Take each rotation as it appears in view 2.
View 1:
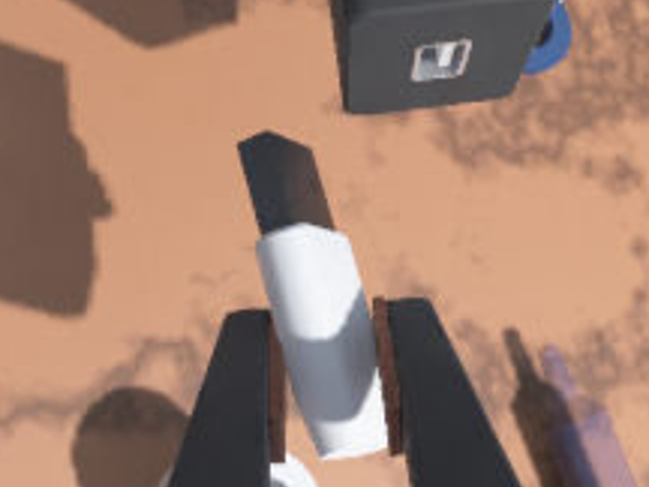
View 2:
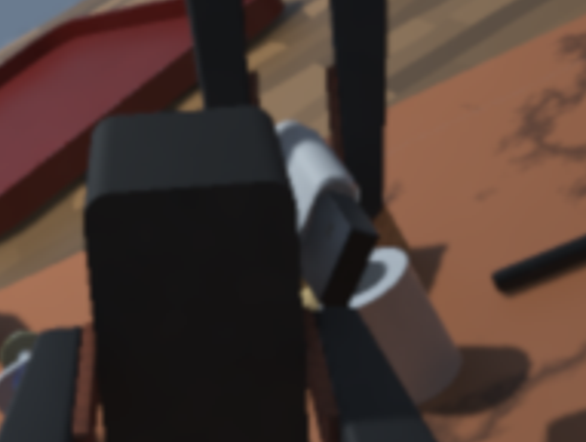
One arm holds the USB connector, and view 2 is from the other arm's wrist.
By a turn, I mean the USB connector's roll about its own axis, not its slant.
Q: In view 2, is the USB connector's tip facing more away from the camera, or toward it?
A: Toward
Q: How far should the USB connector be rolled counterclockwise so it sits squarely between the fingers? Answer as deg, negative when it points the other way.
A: 25
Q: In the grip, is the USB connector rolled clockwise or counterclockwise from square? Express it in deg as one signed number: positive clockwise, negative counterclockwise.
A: 25
